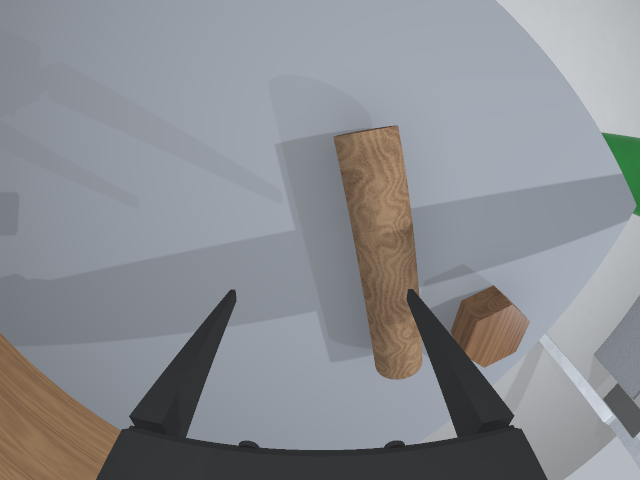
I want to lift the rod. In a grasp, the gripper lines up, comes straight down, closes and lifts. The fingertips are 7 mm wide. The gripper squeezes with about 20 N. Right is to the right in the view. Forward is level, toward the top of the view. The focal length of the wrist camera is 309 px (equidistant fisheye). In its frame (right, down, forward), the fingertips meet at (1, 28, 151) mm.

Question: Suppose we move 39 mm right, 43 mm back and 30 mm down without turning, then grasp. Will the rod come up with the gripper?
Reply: Yes
